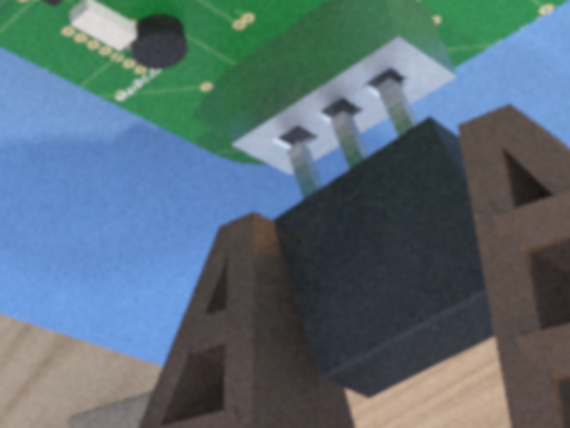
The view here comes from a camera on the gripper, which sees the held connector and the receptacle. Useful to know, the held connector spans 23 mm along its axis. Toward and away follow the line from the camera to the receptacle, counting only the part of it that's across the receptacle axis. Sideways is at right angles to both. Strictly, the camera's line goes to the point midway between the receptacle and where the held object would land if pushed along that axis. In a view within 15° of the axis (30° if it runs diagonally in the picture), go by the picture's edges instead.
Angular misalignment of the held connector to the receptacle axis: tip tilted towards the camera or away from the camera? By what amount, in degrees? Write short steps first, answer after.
If it were straight, the held connector would be seen about 55° from end-on
It's seen about 50° from end-on
Its tail end leans 55 - 50 = 5° towards the camera, so its tip points away from the camera
Answer: away, 5°
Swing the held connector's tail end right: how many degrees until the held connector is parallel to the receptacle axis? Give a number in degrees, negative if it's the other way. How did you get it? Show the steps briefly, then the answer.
Tip at (341, 119)
20 mm back along its center line: (419, 308)
If it were straight, that would be at (402, 323)
The difference has a component of 20.8 px right
At about 13.84 px/mm, that's 20.8 / 13.84 = 1.5 mm
Its tail end leans asin(1.5 / 20) = 4° that way, so its tip points left
Answer: -4
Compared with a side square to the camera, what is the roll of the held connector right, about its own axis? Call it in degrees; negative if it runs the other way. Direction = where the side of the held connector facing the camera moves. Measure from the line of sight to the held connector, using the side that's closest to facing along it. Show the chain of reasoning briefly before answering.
Across its tip, its midline runs from (291, 153) to (395, 81)
Square to the camera, that would run from (279, 141) to (405, 95)
So it's rolled about 23° left
Answer: -23
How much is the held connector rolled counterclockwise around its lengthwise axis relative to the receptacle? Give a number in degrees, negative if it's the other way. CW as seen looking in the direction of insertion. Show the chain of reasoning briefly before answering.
Across its tip, its midline runs from (291, 153) to (395, 81)
Matched to the receptacle, that would run from (292, 154) to (394, 80)
So it's rolled about 2° clockwise
Answer: -2
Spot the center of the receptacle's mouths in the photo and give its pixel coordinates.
(339, 112)
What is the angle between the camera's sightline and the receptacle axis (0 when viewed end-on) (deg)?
54°
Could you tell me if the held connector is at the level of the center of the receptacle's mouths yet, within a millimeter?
yes
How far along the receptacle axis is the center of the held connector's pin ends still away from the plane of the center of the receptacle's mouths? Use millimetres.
0.8 mm
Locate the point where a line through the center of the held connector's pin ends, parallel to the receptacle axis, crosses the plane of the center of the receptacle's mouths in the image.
(339, 112)
